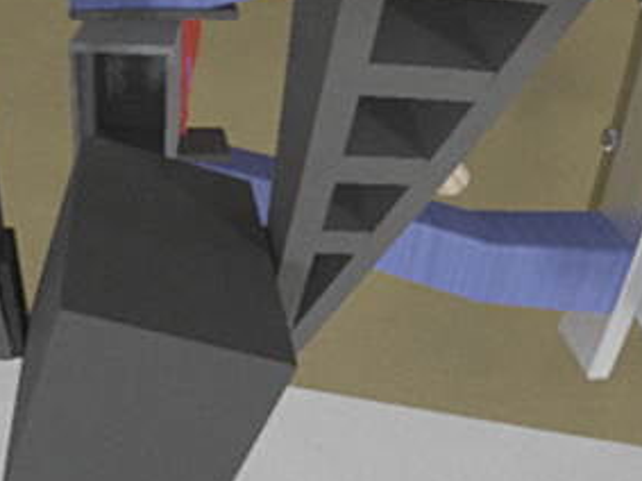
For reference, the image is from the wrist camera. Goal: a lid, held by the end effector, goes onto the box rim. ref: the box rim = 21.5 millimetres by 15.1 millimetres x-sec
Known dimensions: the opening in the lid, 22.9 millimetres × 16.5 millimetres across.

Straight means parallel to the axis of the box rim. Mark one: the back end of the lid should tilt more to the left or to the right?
left

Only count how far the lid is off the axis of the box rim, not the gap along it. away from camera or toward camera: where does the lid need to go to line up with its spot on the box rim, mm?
toward camera, 3.0 mm

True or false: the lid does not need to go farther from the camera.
True

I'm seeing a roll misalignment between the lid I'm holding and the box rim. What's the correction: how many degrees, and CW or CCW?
17° CCW

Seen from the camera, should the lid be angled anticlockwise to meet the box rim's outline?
Yes

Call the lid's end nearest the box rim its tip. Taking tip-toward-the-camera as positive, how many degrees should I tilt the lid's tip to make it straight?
3 degrees

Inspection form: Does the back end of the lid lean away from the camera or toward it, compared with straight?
The back end leans 3° toward the camera.

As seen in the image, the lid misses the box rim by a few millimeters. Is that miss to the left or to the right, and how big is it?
To the right, 6.4 mm

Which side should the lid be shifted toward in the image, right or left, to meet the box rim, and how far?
Left, 6.4 mm

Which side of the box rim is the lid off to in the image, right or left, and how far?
Right, 6.4 mm

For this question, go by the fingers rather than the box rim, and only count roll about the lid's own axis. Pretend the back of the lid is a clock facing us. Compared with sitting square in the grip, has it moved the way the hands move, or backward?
It has moved the way the hands move, 17°.

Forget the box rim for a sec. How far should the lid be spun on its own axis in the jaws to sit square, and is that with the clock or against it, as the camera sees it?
17 degrees against the clock

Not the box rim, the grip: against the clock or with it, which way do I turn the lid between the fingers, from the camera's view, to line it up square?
against
